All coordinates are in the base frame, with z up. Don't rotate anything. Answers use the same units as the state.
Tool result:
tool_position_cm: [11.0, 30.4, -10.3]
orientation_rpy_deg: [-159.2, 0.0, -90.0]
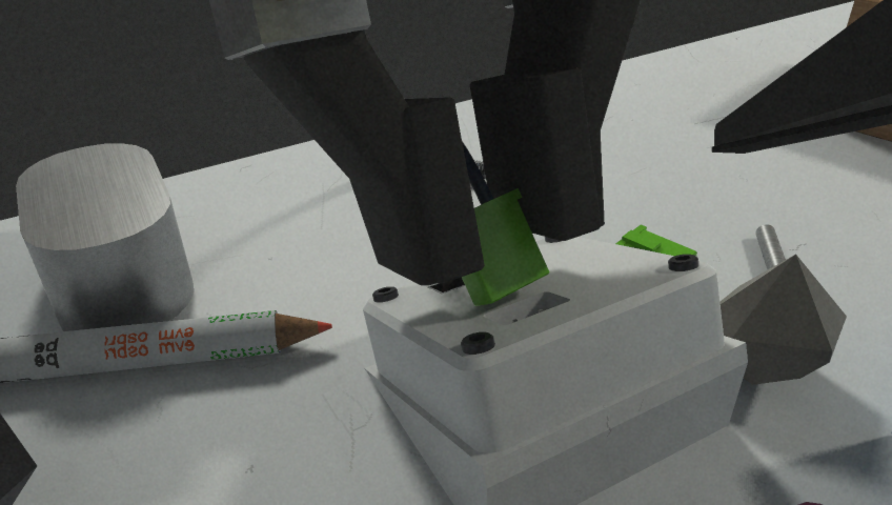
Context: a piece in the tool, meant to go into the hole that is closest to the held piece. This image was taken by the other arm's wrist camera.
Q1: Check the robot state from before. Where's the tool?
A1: [11.0, 30.4, -10.3]
